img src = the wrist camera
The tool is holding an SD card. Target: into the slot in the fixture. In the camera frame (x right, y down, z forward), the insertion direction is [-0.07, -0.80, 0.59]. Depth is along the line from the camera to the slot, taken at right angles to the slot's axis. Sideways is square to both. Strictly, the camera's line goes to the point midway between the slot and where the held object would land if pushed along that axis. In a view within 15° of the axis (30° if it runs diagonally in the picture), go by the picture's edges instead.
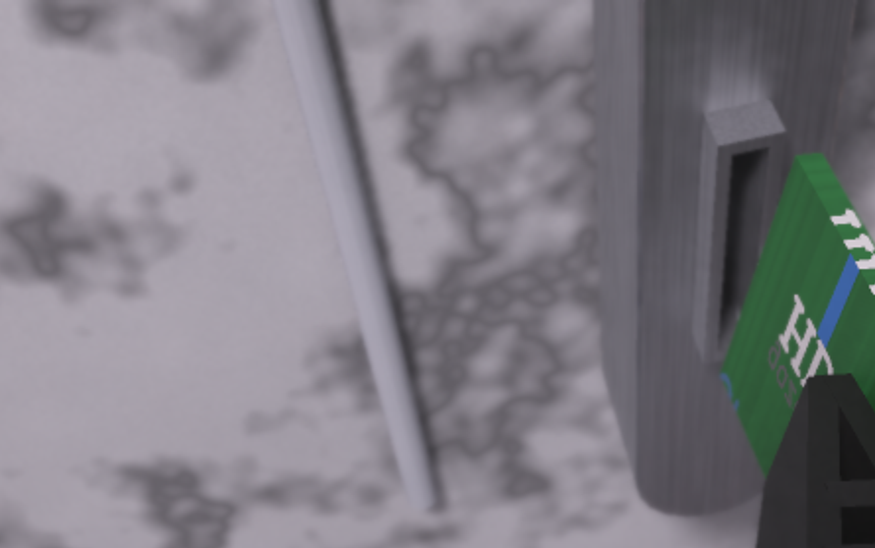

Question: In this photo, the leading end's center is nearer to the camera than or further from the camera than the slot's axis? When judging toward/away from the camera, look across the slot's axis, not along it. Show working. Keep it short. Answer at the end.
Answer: Leading end at [765, 271], slot at [740, 258]
Gap along the axis ≈ 12.7 mm
Pushed straight in, it lands at [725, 178]
Its miss has a component of 78.9 px nearer to the camera
Scale that way ≈ 7.73 px/mm
Offset = 78.9 / 7.73 = 10.2 mm
=> Nearer

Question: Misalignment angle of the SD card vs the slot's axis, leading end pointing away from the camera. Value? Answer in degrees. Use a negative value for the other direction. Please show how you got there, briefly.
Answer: Leading end at [765, 271]
10 mm back along its center line: [806, 354]
If it were straight, that would be at [800, 354]
The difference has a component of 3.0 px further from the camera
At about 7.99 px/mm, that's 3.0 / 7.99 = 0.4 mm
Its tail end leans asin(0.4 / 10) = 2° that way, so its leading end points nearer to the camera
=> -2

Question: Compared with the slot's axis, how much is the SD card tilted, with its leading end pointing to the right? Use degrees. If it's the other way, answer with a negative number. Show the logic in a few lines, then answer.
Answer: Leading end at [765, 271]
10 mm back along its center line: [806, 354]
If it were straight, that would be at [800, 354]
The difference has a component of 5.5 px to the right
At about 13.55 px/mm, that's 5.5 / 13.55 = 0.4 mm
Its tail end leans asin(0.4 / 10) = 2° that way, so its leading end points to the left
=> -2

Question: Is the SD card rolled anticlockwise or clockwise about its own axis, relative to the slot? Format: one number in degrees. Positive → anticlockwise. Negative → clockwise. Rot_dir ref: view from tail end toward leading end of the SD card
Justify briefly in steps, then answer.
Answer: Across its leading end, its midline runs from [753, 272] to [777, 270]
Matched to the slot, that would run from [753, 274] to [777, 268]
So it's rolled about 11° clockwise
=> -11

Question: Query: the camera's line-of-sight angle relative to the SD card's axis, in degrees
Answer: 48

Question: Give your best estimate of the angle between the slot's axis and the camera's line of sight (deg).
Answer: 45

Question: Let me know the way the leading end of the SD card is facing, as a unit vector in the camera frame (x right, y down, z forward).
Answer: [-0.12, -0.81, 0.58]

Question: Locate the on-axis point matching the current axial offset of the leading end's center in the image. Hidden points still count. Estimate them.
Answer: [779, 350]
